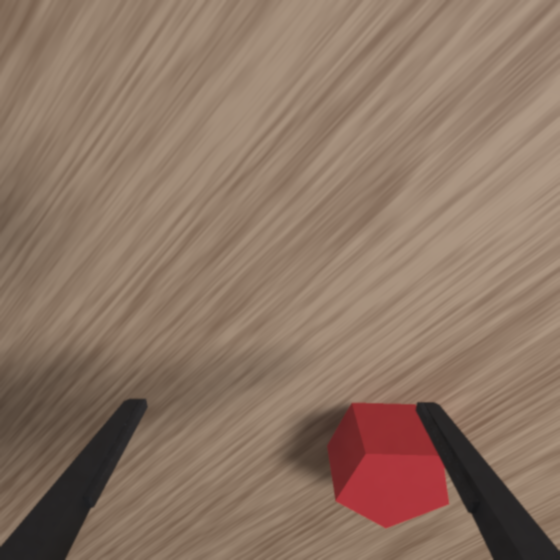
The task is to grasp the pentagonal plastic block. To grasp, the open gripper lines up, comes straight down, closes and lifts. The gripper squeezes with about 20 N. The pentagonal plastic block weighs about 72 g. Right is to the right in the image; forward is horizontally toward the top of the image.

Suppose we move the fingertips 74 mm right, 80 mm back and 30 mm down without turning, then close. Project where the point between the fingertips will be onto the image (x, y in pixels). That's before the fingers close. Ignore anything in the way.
[413, 475]

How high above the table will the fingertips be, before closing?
21 mm

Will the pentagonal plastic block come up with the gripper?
Yes.
